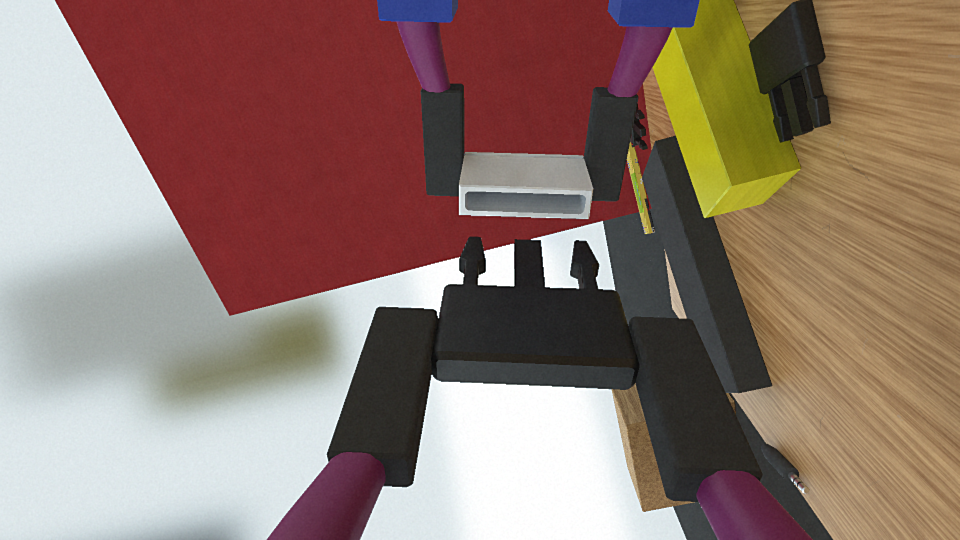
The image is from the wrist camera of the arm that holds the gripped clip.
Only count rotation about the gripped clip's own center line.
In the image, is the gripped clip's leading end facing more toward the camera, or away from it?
Away
